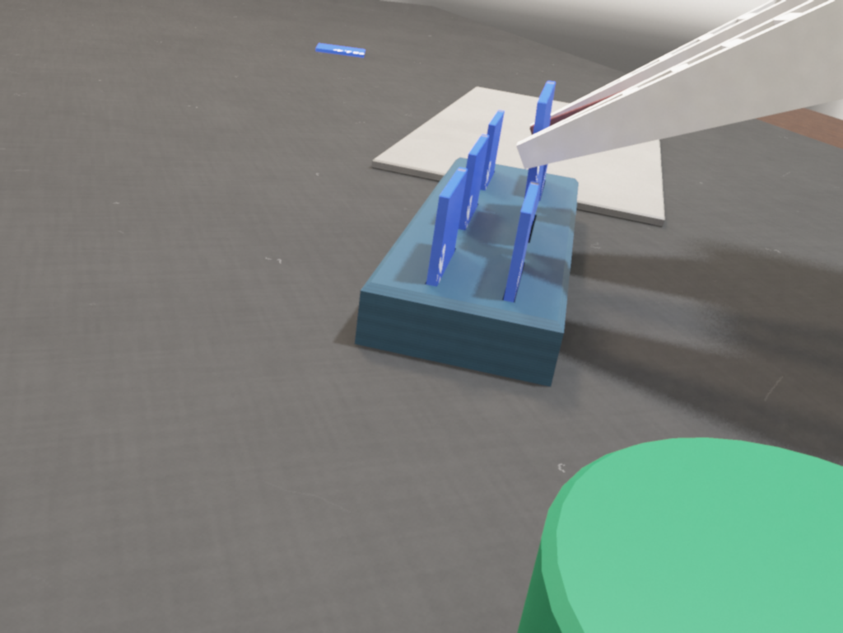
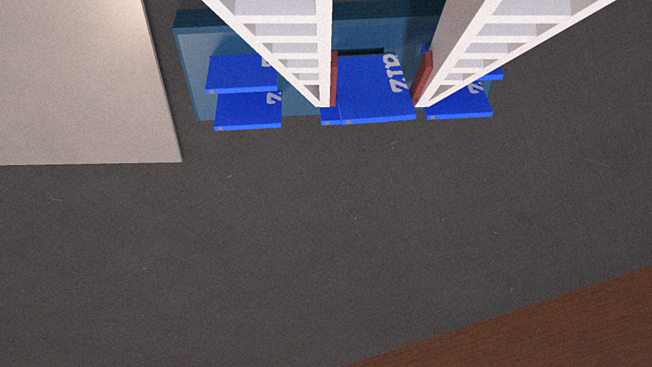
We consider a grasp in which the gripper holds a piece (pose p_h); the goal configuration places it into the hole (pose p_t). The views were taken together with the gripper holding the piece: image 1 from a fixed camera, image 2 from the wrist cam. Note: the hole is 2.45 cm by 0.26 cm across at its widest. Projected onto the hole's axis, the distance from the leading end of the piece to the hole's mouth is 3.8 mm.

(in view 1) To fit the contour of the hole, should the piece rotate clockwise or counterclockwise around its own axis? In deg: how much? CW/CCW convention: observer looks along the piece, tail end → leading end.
Counterclockwise, 1°
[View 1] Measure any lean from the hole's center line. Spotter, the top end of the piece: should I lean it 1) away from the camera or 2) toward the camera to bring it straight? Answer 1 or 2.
1
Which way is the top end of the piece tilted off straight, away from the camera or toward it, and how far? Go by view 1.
Toward the camera, 3 degrees
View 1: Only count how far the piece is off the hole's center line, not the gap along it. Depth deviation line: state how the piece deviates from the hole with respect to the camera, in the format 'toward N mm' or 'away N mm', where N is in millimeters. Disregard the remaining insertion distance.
toward 4.2 mm
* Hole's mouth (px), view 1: (528, 227)
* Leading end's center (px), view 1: (529, 218)
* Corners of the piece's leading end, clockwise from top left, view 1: (530, 202), (538, 203), (528, 235), (519, 234)
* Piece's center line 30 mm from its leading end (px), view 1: (545, 99)
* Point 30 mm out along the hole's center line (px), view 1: (551, 112)
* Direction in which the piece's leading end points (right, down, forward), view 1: [-0.06, 0.88, 0.47]
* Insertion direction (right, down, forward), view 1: [-0.13, 0.89, 0.43]
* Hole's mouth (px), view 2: (350, 52)
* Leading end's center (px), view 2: (363, 58)
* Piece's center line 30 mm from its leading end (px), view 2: (378, 115)
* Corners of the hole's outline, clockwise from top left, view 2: (316, 50), (384, 47), (383, 53), (316, 57)
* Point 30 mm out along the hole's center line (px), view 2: (358, 104)
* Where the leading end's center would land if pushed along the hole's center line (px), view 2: (361, 52)
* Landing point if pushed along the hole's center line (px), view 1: (526, 232)
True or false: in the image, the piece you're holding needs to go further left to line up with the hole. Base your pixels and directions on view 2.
True
